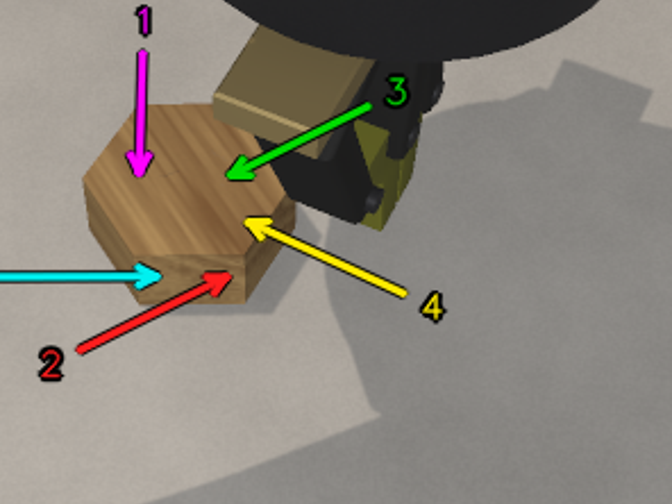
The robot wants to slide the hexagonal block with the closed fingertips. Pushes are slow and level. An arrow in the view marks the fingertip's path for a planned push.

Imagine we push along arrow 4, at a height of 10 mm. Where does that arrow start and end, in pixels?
From (403, 293) to (248, 222)

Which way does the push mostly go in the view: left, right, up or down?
left

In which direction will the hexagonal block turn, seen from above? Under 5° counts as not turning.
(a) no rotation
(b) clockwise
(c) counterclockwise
a
